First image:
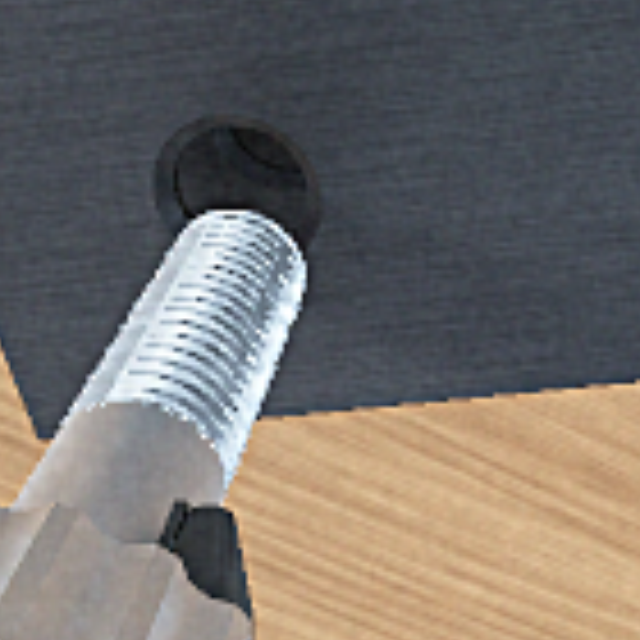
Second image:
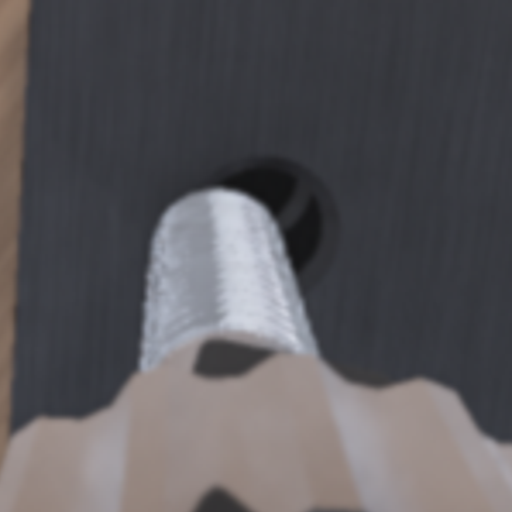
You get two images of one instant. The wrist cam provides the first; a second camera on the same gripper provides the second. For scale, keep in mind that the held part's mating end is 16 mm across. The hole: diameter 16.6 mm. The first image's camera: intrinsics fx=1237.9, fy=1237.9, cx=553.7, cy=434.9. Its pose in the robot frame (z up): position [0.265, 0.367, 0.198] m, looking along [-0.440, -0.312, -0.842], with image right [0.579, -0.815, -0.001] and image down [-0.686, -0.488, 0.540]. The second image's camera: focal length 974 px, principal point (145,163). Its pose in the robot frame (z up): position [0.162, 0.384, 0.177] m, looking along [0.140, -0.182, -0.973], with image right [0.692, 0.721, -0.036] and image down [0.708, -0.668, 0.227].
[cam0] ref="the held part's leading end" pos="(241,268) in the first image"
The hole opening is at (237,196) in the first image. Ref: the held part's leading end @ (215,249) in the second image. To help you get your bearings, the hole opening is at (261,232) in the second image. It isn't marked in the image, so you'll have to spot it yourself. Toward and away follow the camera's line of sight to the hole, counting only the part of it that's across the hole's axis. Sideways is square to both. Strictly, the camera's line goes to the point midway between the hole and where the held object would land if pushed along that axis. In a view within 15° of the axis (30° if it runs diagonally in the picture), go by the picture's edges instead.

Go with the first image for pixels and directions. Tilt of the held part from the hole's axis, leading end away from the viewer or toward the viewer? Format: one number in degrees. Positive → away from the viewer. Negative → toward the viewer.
0
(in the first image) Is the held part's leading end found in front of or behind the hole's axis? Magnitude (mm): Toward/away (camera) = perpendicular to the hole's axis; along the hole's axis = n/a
behind, 5 mm
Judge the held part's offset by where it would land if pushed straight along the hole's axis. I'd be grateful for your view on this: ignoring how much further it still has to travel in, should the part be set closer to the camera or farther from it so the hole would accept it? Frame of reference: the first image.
closer
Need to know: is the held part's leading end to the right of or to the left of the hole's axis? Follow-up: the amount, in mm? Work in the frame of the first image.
right, 4 mm
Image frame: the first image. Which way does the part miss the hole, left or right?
right
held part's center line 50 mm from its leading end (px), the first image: (118,516)
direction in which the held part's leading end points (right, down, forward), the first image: [0.00, -0.54, 0.84]
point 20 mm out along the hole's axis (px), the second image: (276,286)
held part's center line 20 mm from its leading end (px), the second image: (222,310)
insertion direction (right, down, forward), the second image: [0.04, -0.23, 0.97]
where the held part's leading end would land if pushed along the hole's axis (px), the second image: (213,232)
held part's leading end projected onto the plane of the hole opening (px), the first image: (254,243)
